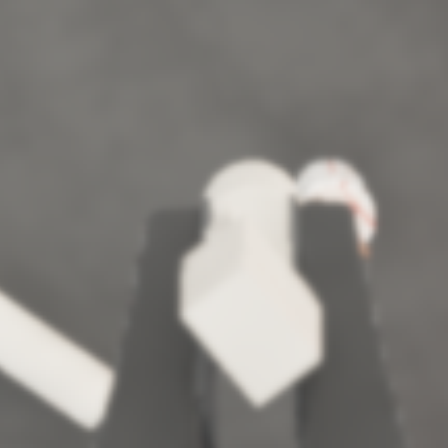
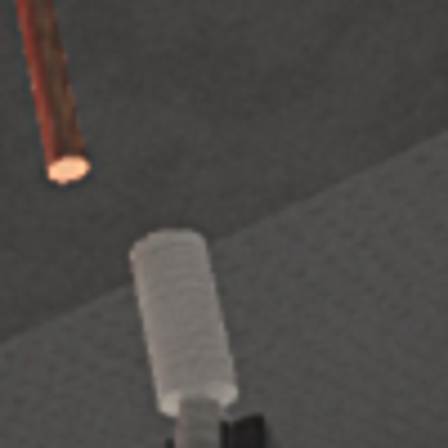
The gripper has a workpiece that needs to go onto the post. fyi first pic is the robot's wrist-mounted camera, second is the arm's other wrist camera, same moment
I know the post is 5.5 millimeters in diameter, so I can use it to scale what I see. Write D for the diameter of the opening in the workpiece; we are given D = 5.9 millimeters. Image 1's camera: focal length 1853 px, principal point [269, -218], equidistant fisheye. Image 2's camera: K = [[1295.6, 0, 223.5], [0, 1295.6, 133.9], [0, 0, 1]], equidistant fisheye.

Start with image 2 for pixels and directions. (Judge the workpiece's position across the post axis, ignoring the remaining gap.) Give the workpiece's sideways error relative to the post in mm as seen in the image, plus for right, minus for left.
+10.8 mm
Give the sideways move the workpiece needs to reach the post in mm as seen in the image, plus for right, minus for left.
-10.8 mm
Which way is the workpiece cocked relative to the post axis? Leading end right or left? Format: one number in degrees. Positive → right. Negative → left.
2
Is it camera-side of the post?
No.
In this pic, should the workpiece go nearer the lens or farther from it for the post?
Nearer
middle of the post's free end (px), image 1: [341, 252]
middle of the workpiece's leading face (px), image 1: [252, 210]
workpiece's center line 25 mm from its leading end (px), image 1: [252, 245]
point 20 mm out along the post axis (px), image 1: [346, 272]
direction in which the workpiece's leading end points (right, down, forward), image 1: [-0.01, 0.10, 0.99]
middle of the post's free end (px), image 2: [68, 169]
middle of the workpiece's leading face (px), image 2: [167, 248]
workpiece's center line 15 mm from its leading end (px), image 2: [187, 346]
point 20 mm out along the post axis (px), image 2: [95, 297]
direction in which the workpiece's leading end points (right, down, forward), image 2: [-0.20, -0.81, 0.56]
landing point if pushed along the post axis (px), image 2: [146, 164]
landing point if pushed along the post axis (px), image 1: [255, 200]
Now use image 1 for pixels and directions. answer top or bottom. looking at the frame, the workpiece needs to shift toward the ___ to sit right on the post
bottom
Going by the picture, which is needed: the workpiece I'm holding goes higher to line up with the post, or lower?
lower
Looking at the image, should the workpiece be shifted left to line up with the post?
No
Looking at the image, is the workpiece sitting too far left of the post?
Yes
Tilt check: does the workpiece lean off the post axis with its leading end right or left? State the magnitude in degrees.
1° left
